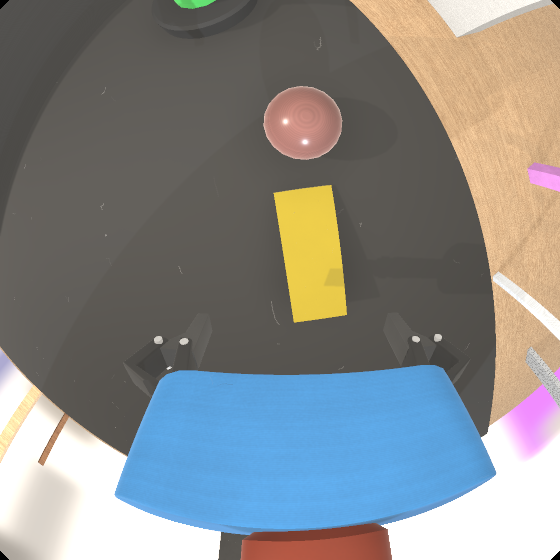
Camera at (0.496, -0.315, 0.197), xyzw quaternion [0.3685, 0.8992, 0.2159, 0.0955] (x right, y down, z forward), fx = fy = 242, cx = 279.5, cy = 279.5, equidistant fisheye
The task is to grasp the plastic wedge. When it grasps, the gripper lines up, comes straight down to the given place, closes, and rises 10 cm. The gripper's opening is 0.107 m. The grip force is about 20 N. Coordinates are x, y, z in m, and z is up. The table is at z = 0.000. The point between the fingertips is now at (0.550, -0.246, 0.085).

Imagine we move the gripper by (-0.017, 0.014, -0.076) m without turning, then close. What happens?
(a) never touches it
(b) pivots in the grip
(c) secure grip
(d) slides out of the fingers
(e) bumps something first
c

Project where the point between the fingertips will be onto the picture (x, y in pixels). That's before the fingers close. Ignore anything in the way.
(320, 267)

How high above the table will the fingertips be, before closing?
0.009 m

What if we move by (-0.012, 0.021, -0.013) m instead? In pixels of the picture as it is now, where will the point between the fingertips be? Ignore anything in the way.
(334, 319)

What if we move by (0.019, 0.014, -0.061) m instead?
(290, 302)
